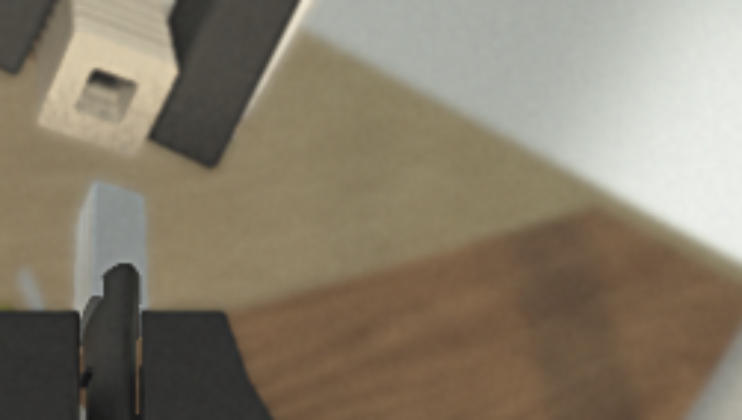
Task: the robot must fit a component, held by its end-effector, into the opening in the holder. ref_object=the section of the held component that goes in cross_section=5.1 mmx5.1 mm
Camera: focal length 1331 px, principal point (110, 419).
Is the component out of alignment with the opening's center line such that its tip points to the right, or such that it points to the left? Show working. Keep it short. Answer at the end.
Tip at (110, 208)
20 mm back along its center line: (110, 340)
If it were straight, that would be at (126, 346)
The difference has a component of 14.9 px to the left
At about 12.59 px/mm, that's 14.9 / 12.59 = 1.2 mm
Its tail end leans asin(1.2 / 20) = 3° that way, so its tip points to the right
Answer: right
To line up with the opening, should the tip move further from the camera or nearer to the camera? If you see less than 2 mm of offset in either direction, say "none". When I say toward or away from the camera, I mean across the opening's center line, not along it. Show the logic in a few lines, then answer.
Tip at (110, 208), opening at (106, 96)
Gap along the axis ≈ 23.4 mm
Pushed straight in, it lands at (96, 85)
Its miss has a component of 13.0 px nearer to the camera
Scale that way ≈ 8.71 px/mm
Offset = 13.0 / 8.71 = 1.5 mm
Answer: none
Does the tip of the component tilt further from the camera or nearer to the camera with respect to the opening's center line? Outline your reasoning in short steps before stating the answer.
If it were straight, the component would be seen about 33° from end-on
It's seen about 31° from end-on
Its tail end leans 33 - 31 = 2° nearer to the camera, so its tip points further from the camera
Answer: further
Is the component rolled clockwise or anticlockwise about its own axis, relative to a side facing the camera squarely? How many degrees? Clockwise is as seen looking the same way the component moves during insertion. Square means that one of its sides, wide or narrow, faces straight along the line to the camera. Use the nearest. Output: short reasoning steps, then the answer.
Across its tip, its midline runs from (83, 200) to (136, 217)
Square to the camera, that would run from (82, 208) to (138, 208)
So it's rolled about 21° clockwise
Answer: 21° clockwise
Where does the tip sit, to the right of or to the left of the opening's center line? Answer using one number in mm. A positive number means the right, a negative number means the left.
-0.9
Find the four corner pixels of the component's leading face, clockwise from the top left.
(93, 176), (146, 194), (126, 239), (74, 223)
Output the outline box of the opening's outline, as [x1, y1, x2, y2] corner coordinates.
[73, 66, 140, 126]
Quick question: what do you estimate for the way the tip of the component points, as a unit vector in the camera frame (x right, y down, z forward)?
[0.00, -0.64, 0.77]
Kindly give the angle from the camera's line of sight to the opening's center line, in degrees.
28
